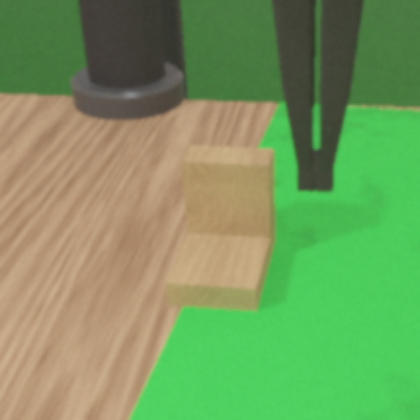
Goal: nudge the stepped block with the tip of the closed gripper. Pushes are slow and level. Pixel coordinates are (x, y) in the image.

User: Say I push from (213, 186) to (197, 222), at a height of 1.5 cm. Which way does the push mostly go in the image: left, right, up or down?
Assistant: down

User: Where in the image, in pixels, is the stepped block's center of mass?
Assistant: (227, 226)

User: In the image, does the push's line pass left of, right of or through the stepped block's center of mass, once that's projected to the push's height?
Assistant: Left of it

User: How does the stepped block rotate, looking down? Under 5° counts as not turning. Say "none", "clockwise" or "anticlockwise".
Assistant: anticlockwise
